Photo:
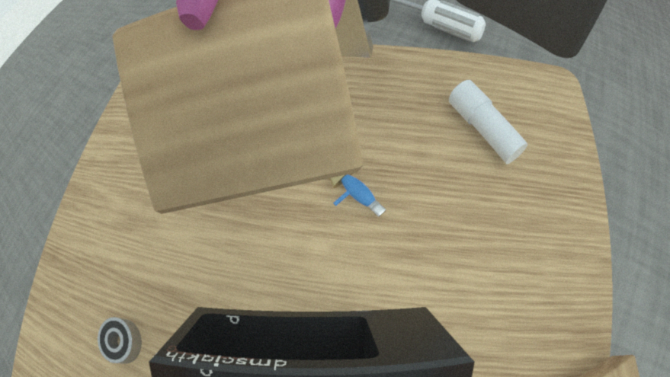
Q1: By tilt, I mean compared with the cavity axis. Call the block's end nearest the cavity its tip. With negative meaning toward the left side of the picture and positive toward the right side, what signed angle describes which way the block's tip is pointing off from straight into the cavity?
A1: +14°

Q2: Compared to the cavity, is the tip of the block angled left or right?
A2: Right.

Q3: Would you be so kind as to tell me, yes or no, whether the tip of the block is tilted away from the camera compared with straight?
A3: Yes

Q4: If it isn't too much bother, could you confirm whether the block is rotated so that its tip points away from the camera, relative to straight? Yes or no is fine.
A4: Yes

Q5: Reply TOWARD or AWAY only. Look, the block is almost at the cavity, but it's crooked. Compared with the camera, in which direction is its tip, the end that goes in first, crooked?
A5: AWAY

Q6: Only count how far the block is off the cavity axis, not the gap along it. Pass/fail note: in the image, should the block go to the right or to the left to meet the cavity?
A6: To the right
